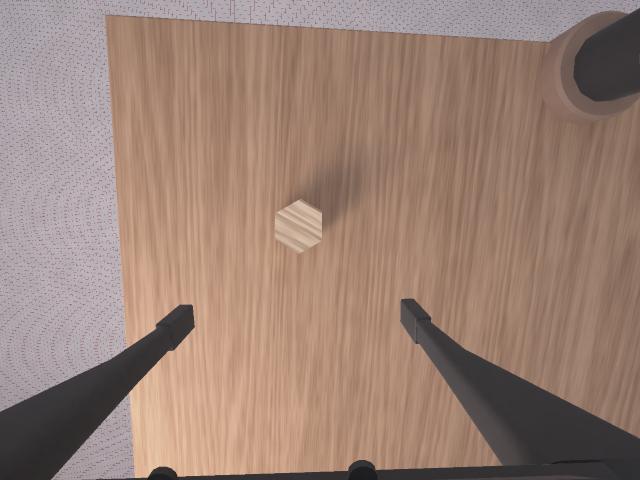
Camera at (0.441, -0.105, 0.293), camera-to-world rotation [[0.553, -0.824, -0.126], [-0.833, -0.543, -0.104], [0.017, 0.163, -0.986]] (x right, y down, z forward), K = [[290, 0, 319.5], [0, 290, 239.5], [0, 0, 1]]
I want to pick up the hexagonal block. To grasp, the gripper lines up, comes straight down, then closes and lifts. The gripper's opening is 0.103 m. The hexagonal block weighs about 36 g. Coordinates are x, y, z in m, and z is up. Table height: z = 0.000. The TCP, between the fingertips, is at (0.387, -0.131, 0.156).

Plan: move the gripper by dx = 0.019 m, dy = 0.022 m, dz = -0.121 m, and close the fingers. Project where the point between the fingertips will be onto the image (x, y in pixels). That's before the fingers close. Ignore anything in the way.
(296, 228)

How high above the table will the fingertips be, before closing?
0.034 m

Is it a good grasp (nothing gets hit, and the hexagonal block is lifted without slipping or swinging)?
Yes.

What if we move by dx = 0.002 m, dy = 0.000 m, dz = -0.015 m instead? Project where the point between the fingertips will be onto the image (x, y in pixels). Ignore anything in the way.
(301, 298)

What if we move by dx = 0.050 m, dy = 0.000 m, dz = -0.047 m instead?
(344, 221)
